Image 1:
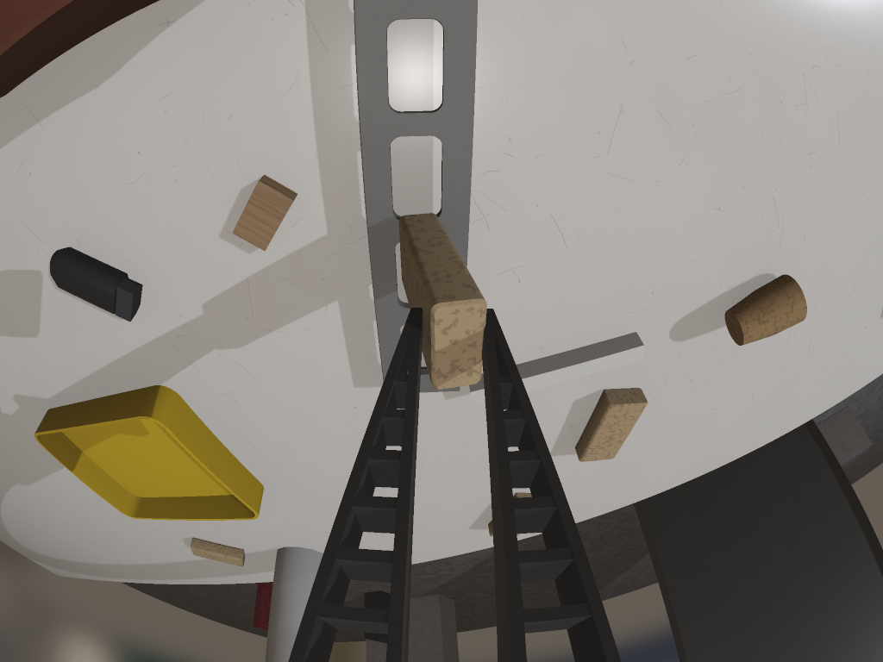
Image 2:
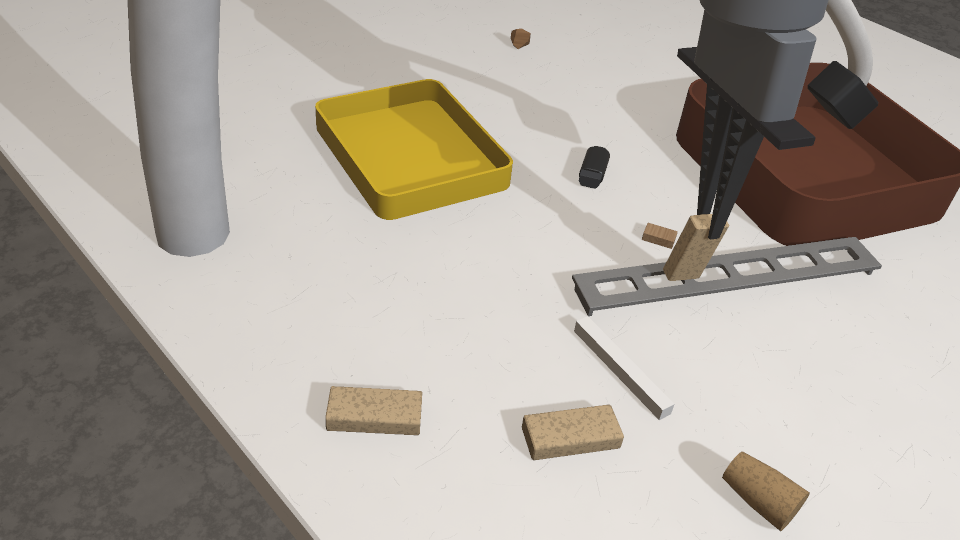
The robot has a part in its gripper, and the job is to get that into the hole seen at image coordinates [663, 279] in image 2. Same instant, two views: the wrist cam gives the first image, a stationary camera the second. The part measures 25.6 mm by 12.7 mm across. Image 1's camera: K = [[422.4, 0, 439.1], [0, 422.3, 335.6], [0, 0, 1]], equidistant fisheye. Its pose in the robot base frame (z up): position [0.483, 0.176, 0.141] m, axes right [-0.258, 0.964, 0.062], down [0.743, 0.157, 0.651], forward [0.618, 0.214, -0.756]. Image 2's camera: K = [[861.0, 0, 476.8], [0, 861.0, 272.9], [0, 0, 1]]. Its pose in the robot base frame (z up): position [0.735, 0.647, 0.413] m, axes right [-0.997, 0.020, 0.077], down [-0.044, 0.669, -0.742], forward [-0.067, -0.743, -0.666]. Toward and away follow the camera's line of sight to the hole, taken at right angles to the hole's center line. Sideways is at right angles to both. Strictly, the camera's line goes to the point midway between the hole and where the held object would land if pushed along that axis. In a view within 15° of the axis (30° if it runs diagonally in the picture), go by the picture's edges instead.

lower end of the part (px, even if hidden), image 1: (418, 248)
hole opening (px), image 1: (418, 275)
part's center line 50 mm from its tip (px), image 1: (453, 336)
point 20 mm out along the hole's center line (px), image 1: (420, 309)
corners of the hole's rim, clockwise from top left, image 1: (394, 240), (441, 239), (440, 307), (398, 308)
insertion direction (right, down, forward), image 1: [-0.06, -0.65, 0.76]
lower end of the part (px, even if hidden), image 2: (681, 273)
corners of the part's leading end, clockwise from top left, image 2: (662, 269), (692, 266), (699, 278), (668, 281)
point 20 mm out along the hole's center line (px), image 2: (669, 257)
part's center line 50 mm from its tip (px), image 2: (707, 225)
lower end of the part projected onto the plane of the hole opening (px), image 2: (680, 276)
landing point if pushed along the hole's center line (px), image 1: (418, 244)
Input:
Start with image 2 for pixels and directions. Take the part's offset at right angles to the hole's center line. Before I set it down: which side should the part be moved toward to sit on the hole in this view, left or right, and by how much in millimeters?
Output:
Left, 10.5 millimeters
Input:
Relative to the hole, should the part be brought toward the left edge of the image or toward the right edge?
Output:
It should be brought toward the left edge.
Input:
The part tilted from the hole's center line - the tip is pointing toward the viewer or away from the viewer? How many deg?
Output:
away, 5°
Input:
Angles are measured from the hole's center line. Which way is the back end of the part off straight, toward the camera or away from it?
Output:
Toward the camera, by 5°.
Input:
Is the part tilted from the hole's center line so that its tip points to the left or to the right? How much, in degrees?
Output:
left, 8°
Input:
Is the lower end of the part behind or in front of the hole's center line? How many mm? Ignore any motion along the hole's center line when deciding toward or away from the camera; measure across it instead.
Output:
behind, 7.5 mm
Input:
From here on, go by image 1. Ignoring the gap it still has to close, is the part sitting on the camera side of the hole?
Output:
Yes
